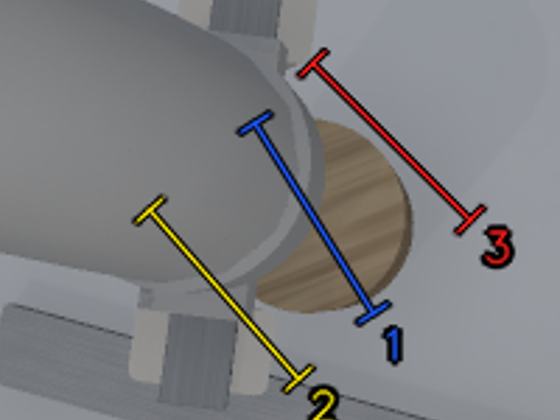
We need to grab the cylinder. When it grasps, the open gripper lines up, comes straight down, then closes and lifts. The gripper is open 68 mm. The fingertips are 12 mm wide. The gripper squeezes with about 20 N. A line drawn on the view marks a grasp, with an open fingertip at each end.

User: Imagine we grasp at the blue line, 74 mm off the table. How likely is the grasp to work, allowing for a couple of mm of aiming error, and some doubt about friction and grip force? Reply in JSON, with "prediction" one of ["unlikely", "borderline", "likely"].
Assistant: {"prediction": "likely"}
